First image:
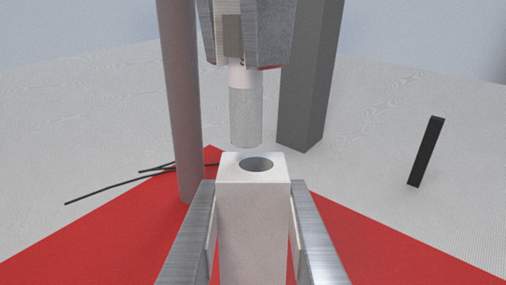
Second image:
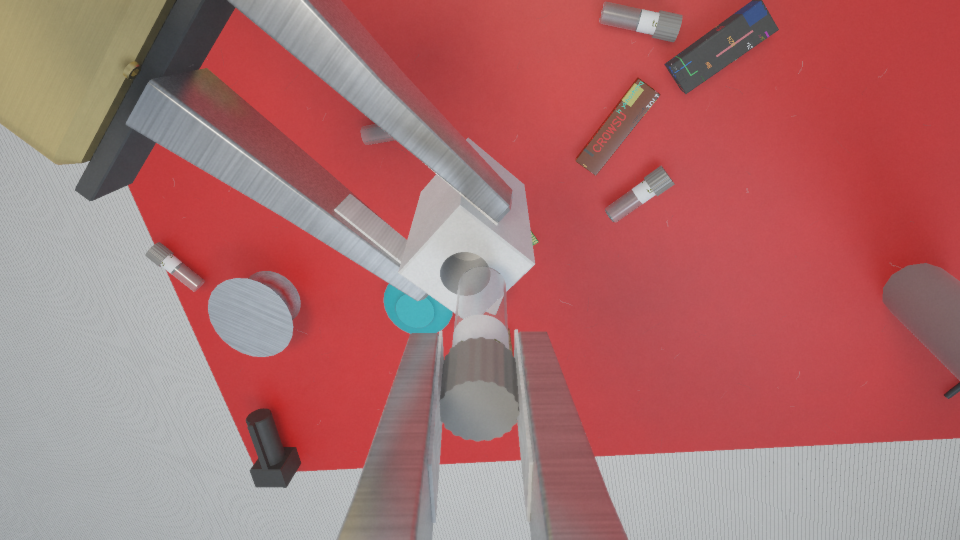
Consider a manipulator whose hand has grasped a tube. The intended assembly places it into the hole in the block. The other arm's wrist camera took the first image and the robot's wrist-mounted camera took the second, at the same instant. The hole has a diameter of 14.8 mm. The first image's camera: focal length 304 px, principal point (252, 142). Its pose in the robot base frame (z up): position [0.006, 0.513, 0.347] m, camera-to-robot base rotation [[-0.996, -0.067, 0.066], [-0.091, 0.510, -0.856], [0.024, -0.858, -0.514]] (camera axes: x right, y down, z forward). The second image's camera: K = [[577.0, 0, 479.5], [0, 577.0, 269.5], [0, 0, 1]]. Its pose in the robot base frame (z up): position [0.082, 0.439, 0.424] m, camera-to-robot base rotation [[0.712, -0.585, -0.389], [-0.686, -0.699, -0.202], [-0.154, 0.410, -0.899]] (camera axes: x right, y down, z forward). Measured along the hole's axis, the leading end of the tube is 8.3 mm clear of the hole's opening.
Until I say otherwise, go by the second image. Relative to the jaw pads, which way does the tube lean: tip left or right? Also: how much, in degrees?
2° right

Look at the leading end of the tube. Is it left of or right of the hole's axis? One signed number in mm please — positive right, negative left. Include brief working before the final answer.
Tip at (482, 285), hole at (465, 274)
Gap along the axis ≈ 8.3 mm
Pushed straight in, it lands at (482, 270)
Its miss has a component of 17.1 px right
Scale that way ≈ 3.43 px/mm
Offset = 17.1 / 3.43 = 5.0 mm
Final answer: 5.0

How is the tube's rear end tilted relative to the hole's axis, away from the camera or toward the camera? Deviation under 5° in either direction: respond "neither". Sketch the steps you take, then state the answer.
Tip at (482, 285)
30 mm back along its center line: (480, 351)
If it were straight, that would be at (480, 351)
The difference has a component of 0.0 px toward the camera
At about 3.43 px/mm, that's 0.0 / 3.43 = 0.0 mm
Its rear end leans asin(0.0 / 30) = 0° that way
Final answer: neither

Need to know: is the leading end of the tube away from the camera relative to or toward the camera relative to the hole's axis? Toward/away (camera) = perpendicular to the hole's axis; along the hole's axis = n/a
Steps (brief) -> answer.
The second image: tip at (482, 285), hole at (465, 274)
The first image: tip at (246, 143), hole at (256, 164)
Let g be the gap along the axis, d the offset away from the second image's camera, and s the offset to the right in the second image
s ≈ 5.0 mm
In the second image it looks 2.7 mm out along the axis: 0.5 g + 0.87 d - 0.03 s = 2.7
In the first image it looks 8.7 mm out along the axis: 0.9 g + 0.27 d + 0.34 s = 8.7
Solving: g = 8.2 mm, d = -1.4 mm
Final answer: Toward
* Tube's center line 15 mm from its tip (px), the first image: (245, 108)
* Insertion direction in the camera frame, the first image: [0.00, 0.93, 0.37]
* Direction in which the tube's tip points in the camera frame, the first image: [0.00, 0.93, 0.37]
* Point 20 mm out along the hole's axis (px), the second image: (462, 312)
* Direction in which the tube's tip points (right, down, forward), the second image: [0.02, -0.49, 0.87]
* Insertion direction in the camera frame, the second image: [0.02, -0.49, 0.87]
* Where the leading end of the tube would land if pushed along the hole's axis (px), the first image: (246, 161)
